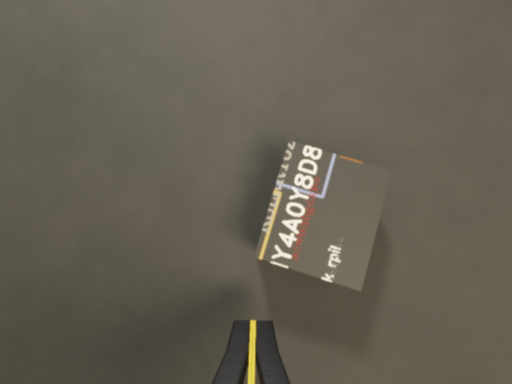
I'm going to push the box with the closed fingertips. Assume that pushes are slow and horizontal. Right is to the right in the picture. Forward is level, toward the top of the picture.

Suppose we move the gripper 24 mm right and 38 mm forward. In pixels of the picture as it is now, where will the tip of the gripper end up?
(297, 251)

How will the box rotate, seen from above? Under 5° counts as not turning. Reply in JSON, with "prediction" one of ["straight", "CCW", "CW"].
{"prediction": "straight"}

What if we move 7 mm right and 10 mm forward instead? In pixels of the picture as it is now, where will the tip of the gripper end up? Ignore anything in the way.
(266, 306)

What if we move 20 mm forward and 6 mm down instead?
(253, 284)

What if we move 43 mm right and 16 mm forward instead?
(334, 295)

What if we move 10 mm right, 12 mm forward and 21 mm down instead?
(270, 292)

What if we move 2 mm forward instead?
(253, 321)
